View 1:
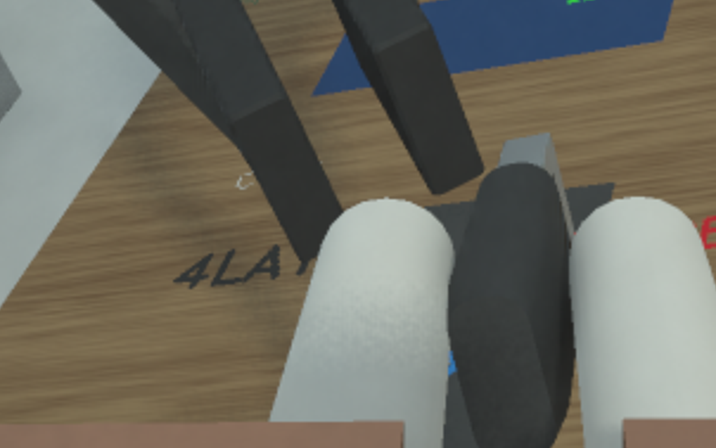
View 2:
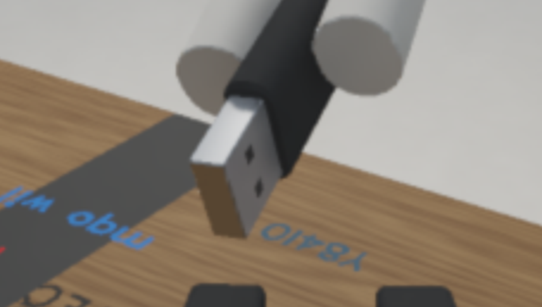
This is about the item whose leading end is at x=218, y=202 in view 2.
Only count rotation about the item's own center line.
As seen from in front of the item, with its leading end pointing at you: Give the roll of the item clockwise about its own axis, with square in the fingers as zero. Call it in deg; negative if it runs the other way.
13
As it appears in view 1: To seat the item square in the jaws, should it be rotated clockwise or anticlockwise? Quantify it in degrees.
13 degrees clockwise
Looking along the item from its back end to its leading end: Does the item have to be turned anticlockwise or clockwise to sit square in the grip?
Clockwise
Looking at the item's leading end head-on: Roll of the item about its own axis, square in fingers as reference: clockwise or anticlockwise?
Clockwise
